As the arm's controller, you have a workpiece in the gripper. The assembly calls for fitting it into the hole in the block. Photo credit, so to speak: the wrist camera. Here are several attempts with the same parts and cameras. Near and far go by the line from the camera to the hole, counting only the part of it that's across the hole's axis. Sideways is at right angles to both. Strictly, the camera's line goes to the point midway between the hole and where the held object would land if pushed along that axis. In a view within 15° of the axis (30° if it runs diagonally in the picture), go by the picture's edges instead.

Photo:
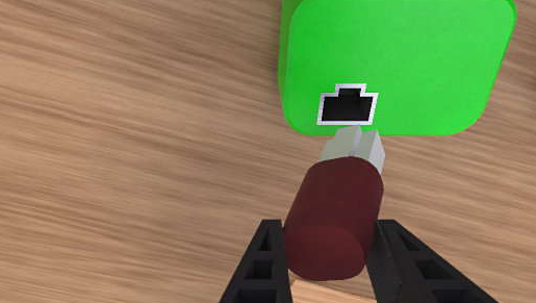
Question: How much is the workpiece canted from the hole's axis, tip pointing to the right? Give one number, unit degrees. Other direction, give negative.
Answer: 19

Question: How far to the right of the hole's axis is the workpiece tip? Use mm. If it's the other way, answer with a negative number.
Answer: -1.3

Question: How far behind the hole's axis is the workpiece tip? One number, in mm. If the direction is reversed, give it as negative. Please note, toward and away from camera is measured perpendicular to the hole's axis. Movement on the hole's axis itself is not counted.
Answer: 1.7
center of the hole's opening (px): (346, 108)

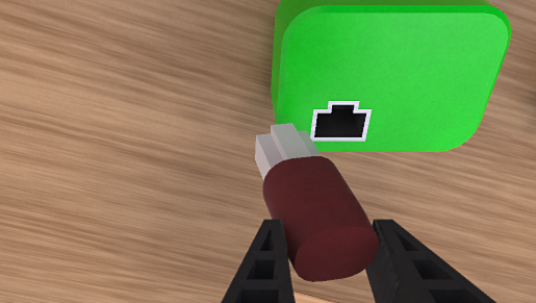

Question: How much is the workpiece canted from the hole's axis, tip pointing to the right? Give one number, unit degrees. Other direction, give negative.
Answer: -10

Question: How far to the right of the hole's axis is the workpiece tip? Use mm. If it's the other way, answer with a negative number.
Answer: -14.7

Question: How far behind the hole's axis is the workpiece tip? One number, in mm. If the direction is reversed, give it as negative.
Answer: -5.1
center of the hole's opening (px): (340, 125)

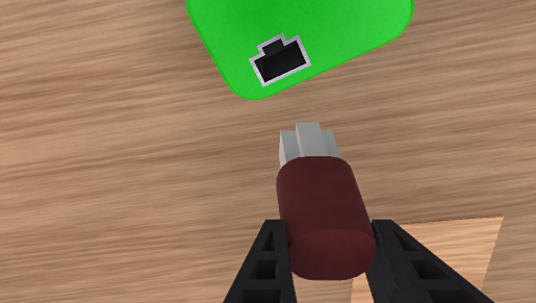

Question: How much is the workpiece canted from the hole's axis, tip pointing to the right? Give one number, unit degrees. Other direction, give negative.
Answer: -1

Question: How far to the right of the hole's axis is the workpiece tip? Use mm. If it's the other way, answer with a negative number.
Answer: 2.4

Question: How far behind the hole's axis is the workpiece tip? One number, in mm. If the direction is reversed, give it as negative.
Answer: 9.6

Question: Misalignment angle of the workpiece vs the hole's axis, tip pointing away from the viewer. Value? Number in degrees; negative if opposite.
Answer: 0
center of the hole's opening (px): (280, 61)

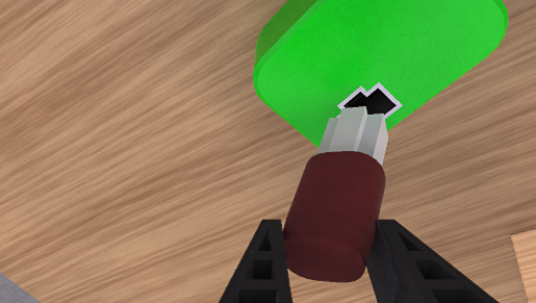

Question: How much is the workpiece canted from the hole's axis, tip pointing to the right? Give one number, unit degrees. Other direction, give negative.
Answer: 17

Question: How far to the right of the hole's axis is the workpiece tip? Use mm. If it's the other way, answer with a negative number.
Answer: -2.5

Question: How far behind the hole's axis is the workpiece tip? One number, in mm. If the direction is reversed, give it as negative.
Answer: -4.8

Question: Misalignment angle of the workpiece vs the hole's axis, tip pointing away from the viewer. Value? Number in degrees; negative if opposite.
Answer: -2
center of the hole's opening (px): (367, 112)

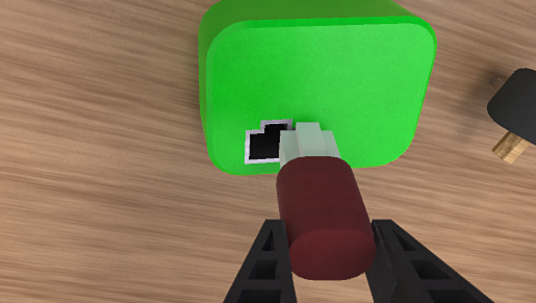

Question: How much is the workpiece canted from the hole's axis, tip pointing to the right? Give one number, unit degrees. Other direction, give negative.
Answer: 8

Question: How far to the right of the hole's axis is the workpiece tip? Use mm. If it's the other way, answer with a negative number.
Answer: 6.5
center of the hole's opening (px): (274, 145)

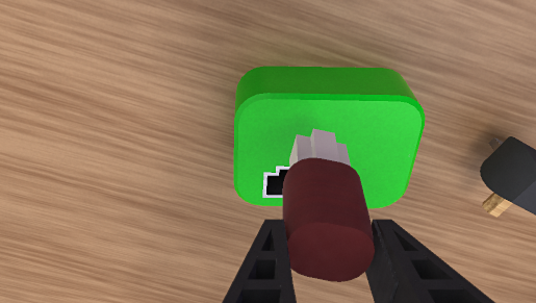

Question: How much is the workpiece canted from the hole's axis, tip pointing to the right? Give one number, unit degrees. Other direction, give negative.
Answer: 3

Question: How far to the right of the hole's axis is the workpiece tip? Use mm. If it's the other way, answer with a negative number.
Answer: 8.9

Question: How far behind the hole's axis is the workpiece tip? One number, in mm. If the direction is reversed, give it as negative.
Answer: -20.7

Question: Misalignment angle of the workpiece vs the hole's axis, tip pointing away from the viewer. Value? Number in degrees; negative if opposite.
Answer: 3
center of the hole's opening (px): (287, 185)

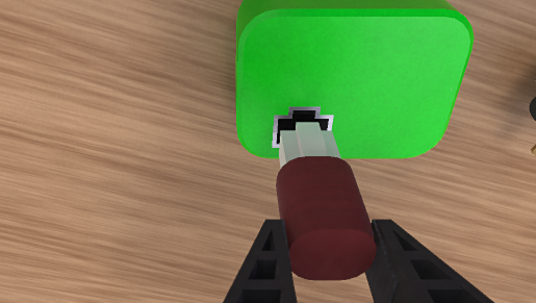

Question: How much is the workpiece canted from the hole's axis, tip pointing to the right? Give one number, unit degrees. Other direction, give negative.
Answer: 0

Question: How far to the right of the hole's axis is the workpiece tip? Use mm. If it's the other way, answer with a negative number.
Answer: 0.0

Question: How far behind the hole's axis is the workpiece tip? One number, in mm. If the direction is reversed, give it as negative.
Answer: 0.0

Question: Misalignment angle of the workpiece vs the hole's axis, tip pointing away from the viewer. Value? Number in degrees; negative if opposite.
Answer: 0
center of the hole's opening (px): (302, 131)

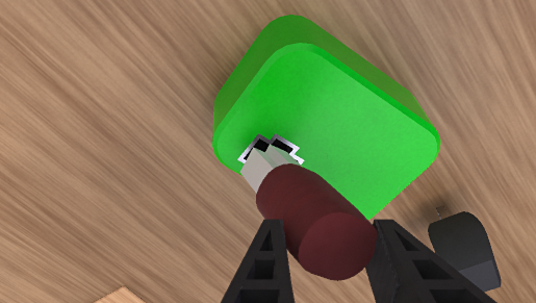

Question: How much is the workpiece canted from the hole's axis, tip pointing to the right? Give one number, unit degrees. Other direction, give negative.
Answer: -17

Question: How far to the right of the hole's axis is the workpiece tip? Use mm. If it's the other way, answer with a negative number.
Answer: -1.3

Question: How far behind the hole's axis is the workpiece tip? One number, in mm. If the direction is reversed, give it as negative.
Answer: -1.1

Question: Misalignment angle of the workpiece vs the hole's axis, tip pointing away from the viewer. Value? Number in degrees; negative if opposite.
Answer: 9
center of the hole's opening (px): (271, 160)
